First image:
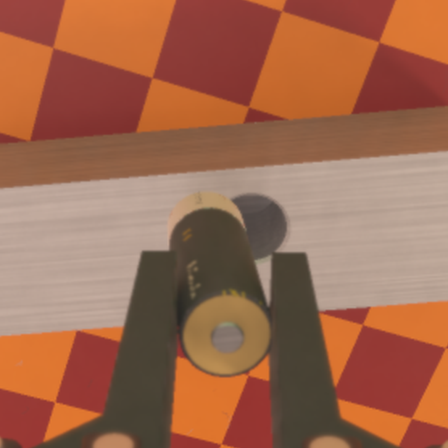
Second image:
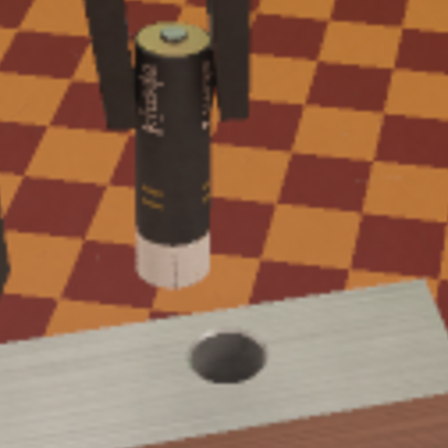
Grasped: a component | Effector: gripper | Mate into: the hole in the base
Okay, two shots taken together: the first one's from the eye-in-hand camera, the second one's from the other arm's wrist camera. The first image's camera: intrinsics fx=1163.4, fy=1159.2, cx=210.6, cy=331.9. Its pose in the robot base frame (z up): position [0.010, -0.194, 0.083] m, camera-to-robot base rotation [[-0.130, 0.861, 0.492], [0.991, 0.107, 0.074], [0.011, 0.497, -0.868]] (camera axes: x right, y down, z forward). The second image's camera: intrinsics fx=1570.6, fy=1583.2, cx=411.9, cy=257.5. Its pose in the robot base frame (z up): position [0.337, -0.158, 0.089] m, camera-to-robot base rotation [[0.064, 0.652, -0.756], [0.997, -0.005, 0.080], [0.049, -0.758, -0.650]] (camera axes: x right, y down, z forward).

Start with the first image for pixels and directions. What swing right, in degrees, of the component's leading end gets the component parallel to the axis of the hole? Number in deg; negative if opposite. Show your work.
Leading end at (205, 227)
50 mm back along its center line: (227, 335)
If it were straight, that would be at (207, 365)
The difference has a component of 21.8 px right
At about 6.68 px/mm, that's 21.8 / 6.68 = 3.3 mm
Its tail end leans asin(3.3 / 50) = 4° that way, so its leading end points left
So: +4

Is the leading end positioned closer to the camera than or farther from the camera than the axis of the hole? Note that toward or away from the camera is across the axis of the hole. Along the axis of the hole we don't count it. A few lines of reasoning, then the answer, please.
The first image: leading end at (205, 227), hole at (250, 229)
The second image: leading end at (173, 268), hole at (227, 355)
Let g be the gap along the axis, d the offset away from the first image's camera, and s the offset to the right in the first image
s ≈ -8.9 mm
In the first image it looks -1.3 mm out along the axis: 0.42 g + 0.91 d + 0.04 s = -1.3
In the second image it looks 17.5 mm out along the axis: 0.72 g - 0.69 d + 0.1 s = 17.5
Solving: g = 17.0 mm, d = -8.9 mm
So: closer

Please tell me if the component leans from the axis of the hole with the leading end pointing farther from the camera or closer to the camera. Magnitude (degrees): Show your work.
If it were straight, the component would be seen about 25° from end-on
It's seen about 19° from end-on
Its tail end leans 25 - 19 = 6° closer to the camera, so its leading end points farther from the camera
So: farther, 6 deg
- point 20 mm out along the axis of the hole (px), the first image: (255, 273)
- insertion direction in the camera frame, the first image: [-0.01, -0.50, 0.87]
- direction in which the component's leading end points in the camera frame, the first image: [-0.07, -0.41, 0.91]
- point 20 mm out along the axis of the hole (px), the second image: (224, 280)
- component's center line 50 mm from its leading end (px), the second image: (173, 38)
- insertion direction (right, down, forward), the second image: [-0.05, 0.76, 0.65]
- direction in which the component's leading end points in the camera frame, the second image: [-0.09, 0.82, 0.56]
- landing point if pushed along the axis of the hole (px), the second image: (177, 331)
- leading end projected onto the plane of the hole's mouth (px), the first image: (204, 191)

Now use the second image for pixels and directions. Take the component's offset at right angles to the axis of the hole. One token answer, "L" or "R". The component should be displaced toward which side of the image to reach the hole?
R

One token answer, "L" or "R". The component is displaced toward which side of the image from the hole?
L

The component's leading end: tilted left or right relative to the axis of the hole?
left

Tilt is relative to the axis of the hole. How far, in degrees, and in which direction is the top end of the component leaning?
3° to the right

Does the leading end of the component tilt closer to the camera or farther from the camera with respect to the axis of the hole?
closer

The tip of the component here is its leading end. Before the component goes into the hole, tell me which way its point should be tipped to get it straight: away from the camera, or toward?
Away
